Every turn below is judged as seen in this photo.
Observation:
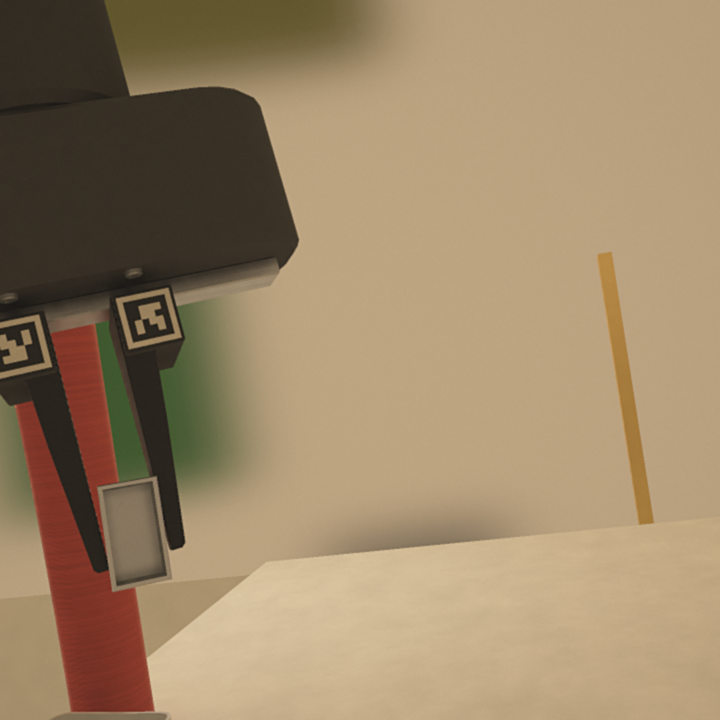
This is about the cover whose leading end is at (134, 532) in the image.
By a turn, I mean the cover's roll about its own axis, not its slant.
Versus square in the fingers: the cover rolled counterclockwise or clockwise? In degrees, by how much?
Clockwise, 6 deg

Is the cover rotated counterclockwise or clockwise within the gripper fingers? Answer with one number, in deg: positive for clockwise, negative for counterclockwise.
6
